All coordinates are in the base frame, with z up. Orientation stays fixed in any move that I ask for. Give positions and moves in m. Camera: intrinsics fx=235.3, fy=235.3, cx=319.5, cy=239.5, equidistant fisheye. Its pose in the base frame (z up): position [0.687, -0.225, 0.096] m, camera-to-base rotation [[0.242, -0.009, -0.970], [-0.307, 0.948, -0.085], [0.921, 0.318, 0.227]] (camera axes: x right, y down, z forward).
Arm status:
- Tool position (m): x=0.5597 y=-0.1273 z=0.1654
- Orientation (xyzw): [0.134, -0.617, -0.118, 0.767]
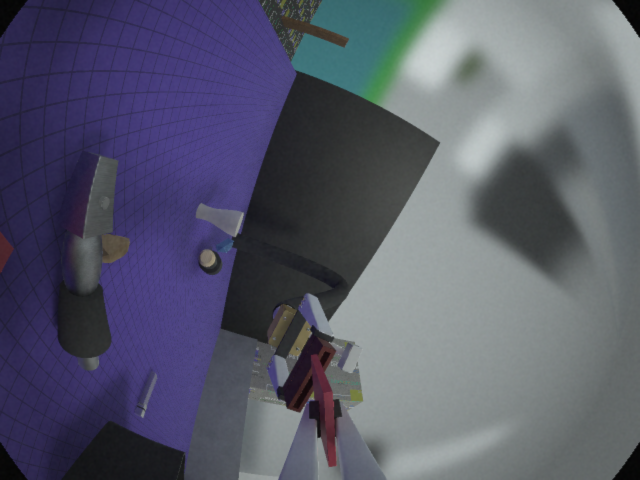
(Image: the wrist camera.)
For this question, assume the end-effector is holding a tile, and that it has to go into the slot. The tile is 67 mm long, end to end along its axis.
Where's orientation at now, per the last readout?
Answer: [0.134, -0.617, -0.118, 0.767]

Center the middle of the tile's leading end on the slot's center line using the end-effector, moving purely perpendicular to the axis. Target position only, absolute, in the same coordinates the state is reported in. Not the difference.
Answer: x=0.5595 y=-0.1282 z=0.1622
